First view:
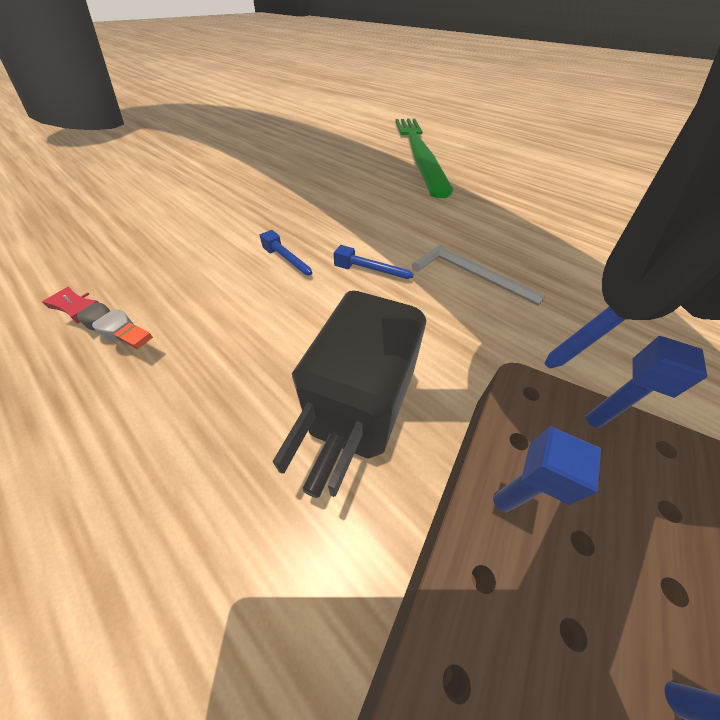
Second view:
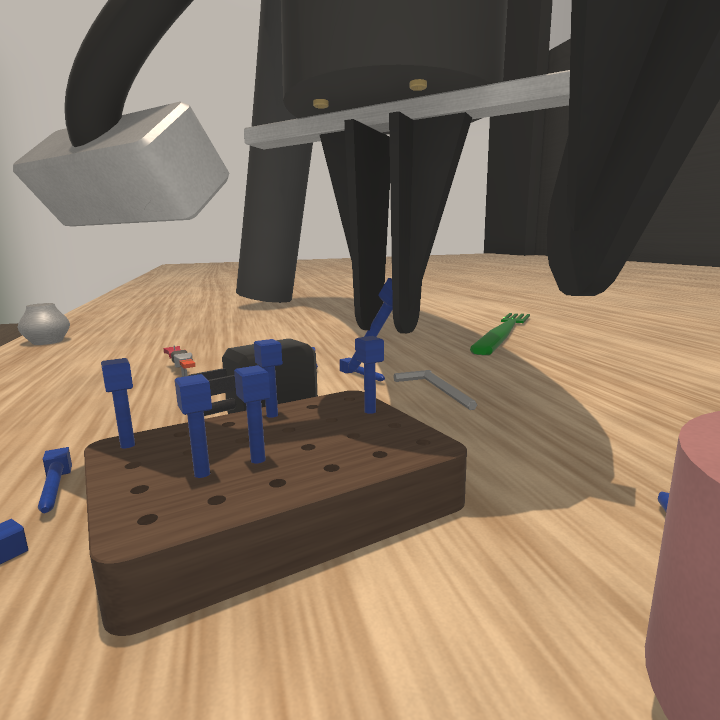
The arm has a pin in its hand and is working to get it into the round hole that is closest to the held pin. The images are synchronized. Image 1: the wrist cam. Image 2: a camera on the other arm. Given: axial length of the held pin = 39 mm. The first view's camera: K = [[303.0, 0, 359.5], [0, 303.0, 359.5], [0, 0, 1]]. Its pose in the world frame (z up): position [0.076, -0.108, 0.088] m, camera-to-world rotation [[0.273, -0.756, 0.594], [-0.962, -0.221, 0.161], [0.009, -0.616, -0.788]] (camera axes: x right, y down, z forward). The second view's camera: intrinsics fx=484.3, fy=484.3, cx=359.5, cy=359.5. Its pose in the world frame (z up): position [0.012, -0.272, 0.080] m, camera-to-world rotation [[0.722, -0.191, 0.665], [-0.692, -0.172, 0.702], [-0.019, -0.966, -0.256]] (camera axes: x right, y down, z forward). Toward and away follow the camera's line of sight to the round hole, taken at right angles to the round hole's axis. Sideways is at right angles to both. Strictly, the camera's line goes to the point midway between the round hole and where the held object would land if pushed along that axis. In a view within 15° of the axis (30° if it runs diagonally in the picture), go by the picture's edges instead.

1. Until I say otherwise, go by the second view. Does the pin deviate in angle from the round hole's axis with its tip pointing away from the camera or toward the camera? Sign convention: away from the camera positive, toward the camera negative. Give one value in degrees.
+8
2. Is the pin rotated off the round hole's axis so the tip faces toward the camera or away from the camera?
away
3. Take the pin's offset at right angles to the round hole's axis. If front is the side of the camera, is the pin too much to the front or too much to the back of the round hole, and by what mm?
Too much to the back, 1 mm.
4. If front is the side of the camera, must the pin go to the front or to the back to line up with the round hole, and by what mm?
To the front, 1 mm.
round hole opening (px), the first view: (531, 393)
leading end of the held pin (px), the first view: (547, 365)
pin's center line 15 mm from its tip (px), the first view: (606, 321)
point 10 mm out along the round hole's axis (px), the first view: (549, 372)
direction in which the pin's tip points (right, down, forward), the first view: [-0.49, 0.65, 0.58]
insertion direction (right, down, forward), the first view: [-0.01, 0.62, 0.79]
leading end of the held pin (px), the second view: (350, 371)
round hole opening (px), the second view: (349, 399)
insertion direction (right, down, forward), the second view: [0.02, 0.97, 0.26]
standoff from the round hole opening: 11 mm
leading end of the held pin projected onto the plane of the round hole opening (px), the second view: (350, 397)
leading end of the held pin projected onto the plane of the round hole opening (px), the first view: (528, 389)
